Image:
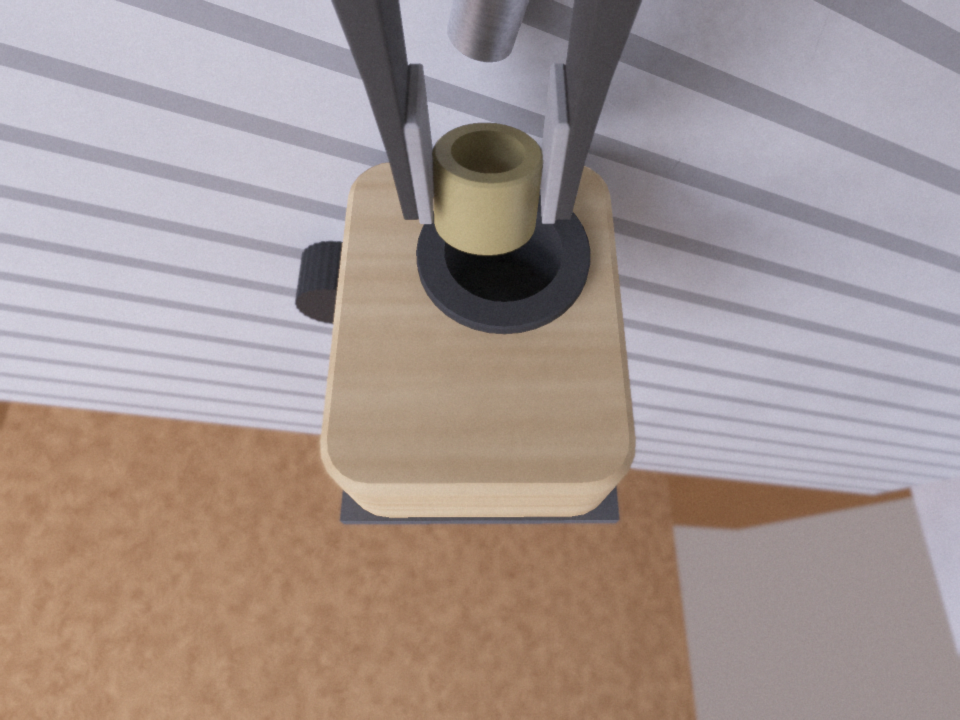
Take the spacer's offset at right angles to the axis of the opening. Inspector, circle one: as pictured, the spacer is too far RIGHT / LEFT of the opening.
Left
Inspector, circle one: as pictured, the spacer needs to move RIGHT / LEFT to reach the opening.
Right
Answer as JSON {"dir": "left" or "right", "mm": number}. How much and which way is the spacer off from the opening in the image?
{"dir": "left", "mm": 4}
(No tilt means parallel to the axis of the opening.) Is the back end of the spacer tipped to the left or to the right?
right
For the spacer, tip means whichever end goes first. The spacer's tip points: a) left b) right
a
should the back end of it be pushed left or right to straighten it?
left
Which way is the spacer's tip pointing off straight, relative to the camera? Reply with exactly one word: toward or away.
toward
